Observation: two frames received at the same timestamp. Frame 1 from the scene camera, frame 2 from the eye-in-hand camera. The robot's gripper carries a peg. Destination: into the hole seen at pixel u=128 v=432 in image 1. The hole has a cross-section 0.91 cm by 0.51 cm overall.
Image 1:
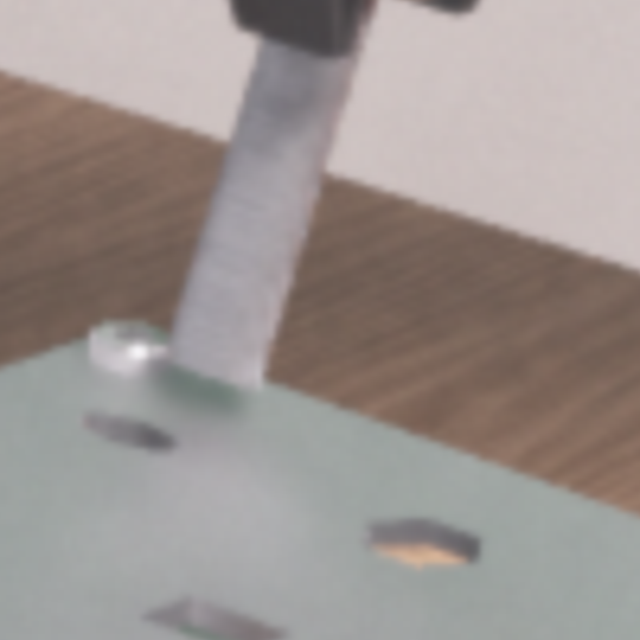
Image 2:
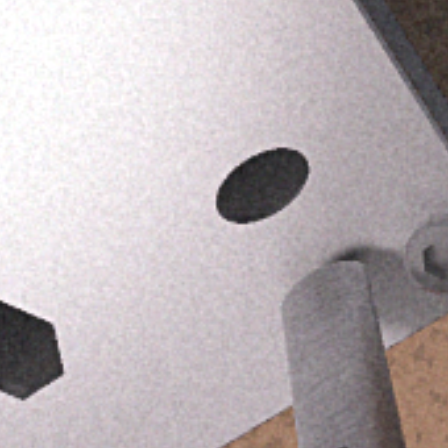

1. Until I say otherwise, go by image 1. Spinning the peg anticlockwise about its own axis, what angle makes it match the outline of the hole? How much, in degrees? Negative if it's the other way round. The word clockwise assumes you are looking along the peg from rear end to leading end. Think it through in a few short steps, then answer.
Across its leading end, its midline runs from (166, 356) to (255, 389)
Matched to the hole, that would run from (167, 356) to (254, 389)
So it's rolled about 2° anticlockwise
Answer: -2

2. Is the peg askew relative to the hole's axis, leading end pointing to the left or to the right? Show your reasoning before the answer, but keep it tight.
Leading end at (210, 372)
20 mm back along its center line: (285, 129)
If it were straight, that would be at (239, 132)
The difference has a component of 45.5 px to the right
At about 12.85 px/mm, that's 45.5 / 12.85 = 3.5 mm
Its rear end leans asin(3.5 / 20) = 10° that way, so its leading end points to the left
Answer: Left

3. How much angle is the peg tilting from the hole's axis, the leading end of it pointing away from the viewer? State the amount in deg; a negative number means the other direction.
-14

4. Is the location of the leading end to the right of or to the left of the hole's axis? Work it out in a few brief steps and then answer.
Leading end at (210, 372), hole at (128, 432)
Gap along the axis ≈ 2.7 mm
Pushed straight in, it lands at (206, 405)
Its miss has a component of 74.9 px to the right
Scale that way ≈ 12.8 px/mm
Offset = 74.9 / 12.8 = 5.9 mm
Answer: Right

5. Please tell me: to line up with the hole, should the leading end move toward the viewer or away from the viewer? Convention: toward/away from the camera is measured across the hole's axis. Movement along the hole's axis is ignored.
Toward

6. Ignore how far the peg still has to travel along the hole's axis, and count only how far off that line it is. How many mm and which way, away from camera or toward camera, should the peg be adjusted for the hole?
8.0 mm toward the camera.

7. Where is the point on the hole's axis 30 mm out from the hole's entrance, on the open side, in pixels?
(171, 67)

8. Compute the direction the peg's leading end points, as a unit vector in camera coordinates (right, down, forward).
[-0.29, 0.95, 0.14]

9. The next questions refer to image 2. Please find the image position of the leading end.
(324, 292)

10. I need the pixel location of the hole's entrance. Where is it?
(262, 186)

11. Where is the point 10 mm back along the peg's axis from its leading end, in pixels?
(336, 366)

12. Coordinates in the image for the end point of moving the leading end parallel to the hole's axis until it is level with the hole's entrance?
(325, 280)
